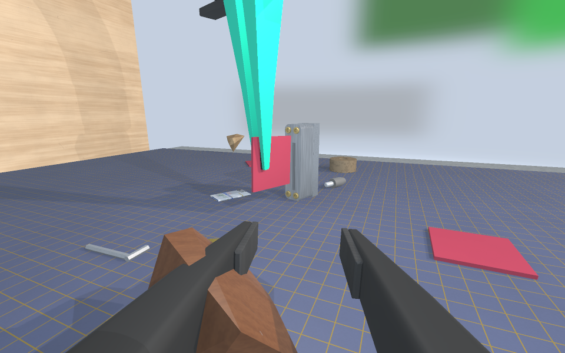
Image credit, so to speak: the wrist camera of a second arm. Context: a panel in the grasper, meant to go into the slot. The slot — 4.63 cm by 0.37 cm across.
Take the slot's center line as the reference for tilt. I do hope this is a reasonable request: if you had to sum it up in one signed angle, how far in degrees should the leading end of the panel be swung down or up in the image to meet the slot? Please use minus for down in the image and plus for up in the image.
+2°
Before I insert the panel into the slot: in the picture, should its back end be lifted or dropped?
Dropped
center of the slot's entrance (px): [293, 166]
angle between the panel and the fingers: 86 degrees
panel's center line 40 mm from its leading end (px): [258, 164]
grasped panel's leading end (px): [289, 159]
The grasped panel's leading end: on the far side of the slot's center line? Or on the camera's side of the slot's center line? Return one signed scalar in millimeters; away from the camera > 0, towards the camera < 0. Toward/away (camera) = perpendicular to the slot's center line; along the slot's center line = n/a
-2.5
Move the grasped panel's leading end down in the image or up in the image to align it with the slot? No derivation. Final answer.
down
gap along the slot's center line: 6.7 mm
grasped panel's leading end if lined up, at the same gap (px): [289, 168]
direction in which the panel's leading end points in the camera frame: [0.66, -0.14, 0.74]
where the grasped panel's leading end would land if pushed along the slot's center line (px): [294, 159]
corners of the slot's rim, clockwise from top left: [292, 142], [295, 142], [295, 190], [292, 189]
